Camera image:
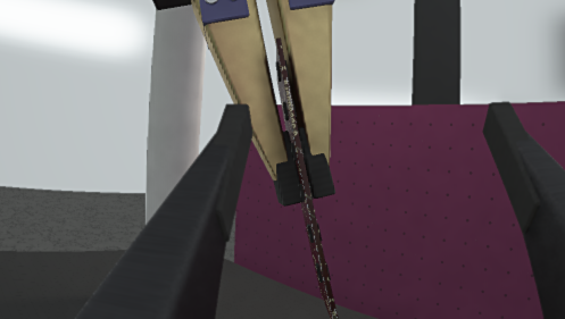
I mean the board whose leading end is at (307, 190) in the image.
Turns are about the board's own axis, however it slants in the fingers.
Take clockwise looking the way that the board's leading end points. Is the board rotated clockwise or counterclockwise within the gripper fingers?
counterclockwise
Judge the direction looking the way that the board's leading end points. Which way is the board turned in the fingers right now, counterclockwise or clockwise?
counterclockwise
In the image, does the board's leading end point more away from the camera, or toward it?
toward
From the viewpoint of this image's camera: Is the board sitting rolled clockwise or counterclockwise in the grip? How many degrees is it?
2° clockwise
